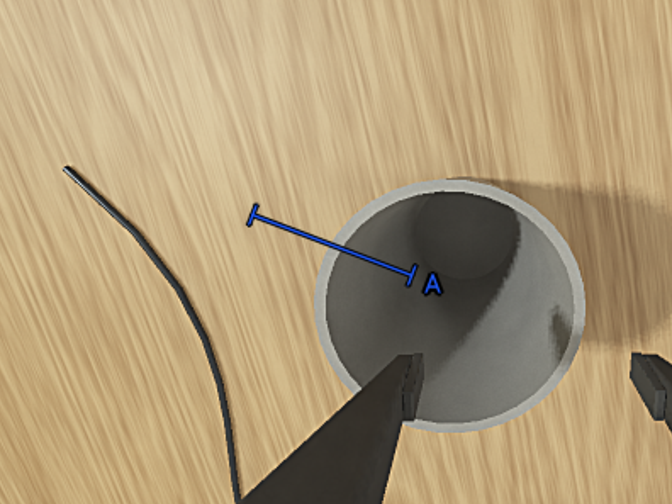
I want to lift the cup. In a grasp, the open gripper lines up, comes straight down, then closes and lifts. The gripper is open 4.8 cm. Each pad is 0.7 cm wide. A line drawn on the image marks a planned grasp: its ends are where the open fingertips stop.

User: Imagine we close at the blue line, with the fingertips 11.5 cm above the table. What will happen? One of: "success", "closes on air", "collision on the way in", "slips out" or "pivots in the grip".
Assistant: closes on air
